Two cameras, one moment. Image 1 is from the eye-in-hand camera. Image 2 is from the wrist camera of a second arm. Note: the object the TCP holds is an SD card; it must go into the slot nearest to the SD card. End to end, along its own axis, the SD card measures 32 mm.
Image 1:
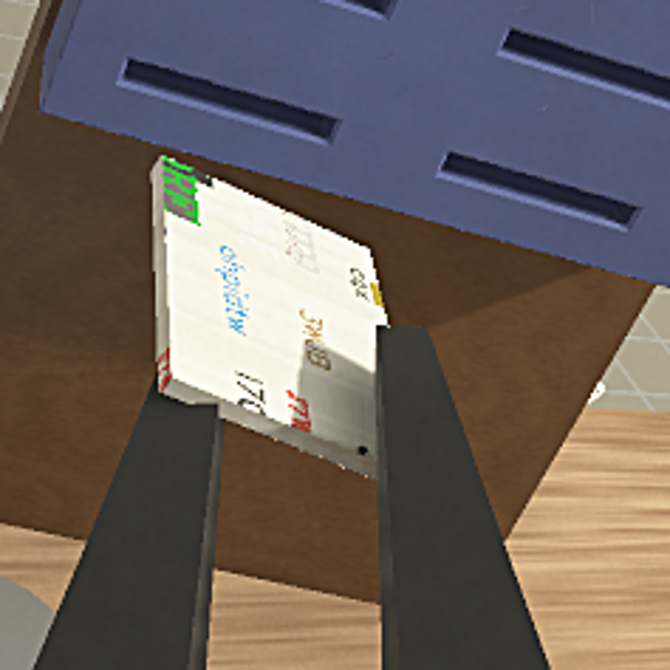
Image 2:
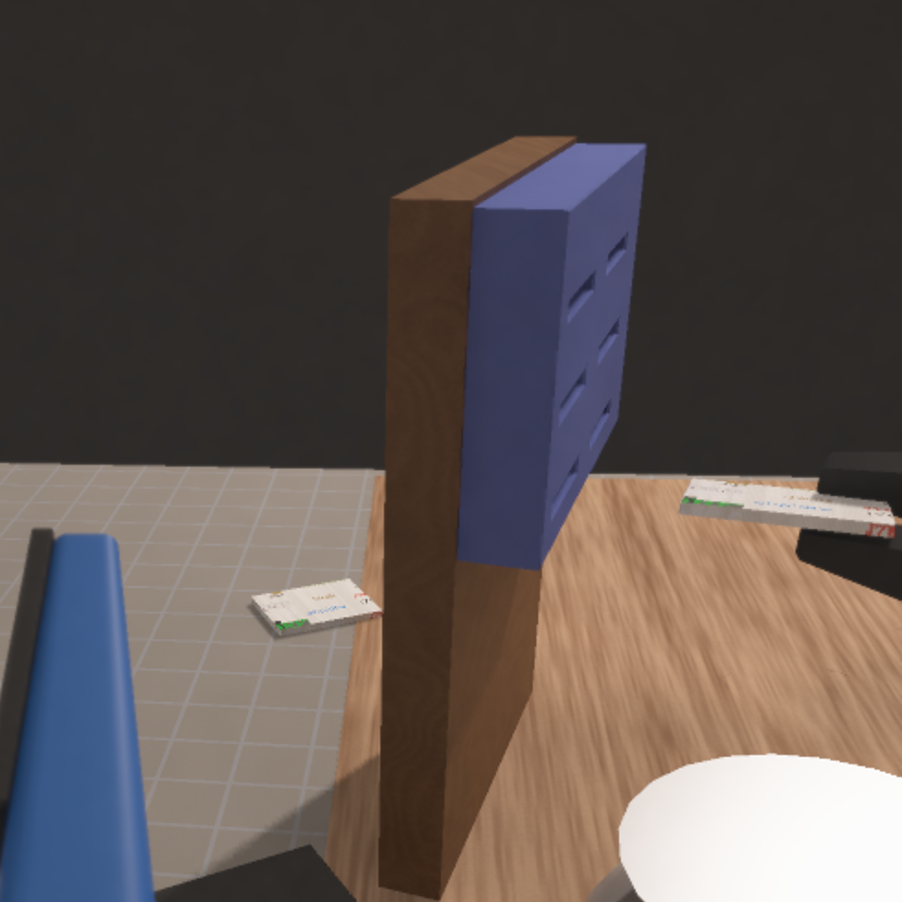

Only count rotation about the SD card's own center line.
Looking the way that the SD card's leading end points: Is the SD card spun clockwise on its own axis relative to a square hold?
yes
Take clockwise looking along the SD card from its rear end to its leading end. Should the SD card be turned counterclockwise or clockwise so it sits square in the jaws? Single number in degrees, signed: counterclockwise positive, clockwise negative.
30.6
